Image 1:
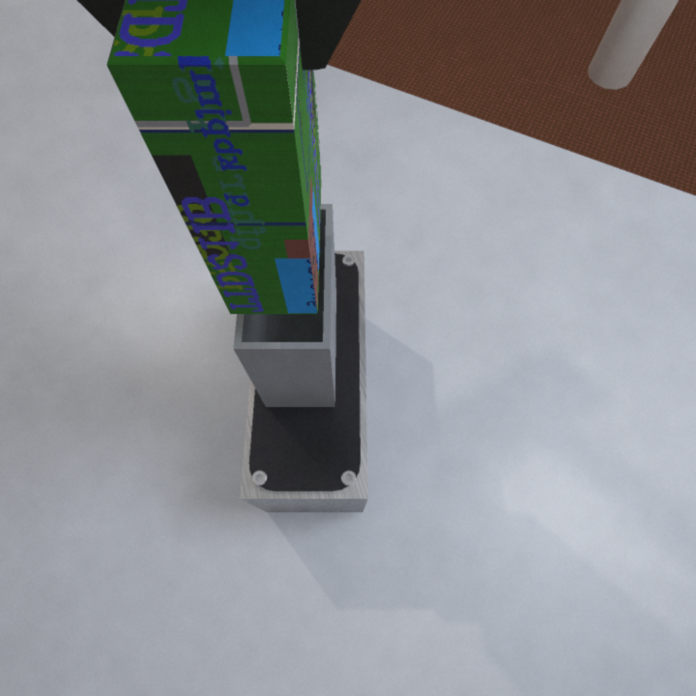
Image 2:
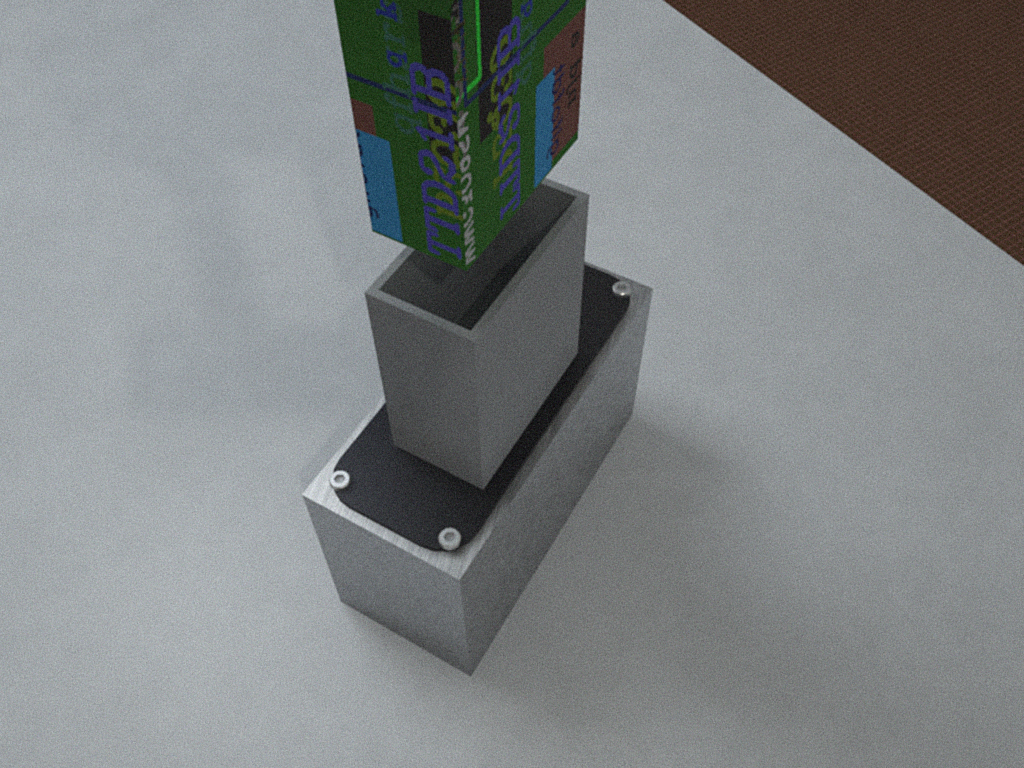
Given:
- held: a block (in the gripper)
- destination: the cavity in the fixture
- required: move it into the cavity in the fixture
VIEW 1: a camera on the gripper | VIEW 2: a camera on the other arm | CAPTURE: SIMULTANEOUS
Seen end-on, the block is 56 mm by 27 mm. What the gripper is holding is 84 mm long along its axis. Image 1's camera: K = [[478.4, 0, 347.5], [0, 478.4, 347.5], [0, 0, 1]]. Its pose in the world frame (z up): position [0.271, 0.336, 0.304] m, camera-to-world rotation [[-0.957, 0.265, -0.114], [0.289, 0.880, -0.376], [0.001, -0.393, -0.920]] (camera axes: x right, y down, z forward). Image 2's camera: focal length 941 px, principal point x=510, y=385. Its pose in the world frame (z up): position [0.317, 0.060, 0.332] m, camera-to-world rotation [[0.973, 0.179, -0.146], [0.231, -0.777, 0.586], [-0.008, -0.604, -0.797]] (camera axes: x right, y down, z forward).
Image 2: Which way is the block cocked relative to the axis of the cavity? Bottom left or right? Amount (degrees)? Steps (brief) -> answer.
Bottom at x=479, y=185
30 mm back along its center line: x=475, y=84
If it were straight, that would be at x=475, y=84
The difference has a component of 0.3 px right
At about 4.36 px/mm, that's 0.3 / 4.36 = 0.1 mm
Its rear end leans asin(0.1 / 30) = 0° that way
Final answer: 0°

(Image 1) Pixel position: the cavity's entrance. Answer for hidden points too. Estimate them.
x=286, y=271

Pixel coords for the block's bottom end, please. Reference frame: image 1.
x=279, y=240

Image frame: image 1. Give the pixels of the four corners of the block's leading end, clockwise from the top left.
x=248, y=176, x=319, y=176, x=315, y=312, x=233, y=312

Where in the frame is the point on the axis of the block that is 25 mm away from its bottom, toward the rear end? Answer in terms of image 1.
x=267, y=187

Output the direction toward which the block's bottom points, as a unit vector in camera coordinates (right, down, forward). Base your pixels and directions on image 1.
[0.00, 0.39, 0.92]

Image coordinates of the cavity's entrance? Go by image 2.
x=481, y=241

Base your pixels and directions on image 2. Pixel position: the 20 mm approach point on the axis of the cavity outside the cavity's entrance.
x=479, y=184

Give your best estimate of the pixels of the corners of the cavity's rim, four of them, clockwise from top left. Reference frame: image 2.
x=491, y=164, x=577, y=196, x=470, y=330, x=378, y=289

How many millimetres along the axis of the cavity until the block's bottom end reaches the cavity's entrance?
19.5 mm

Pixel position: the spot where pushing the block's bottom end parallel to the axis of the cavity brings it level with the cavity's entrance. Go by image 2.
x=482, y=241

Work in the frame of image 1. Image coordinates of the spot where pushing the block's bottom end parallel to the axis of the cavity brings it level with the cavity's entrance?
x=286, y=271
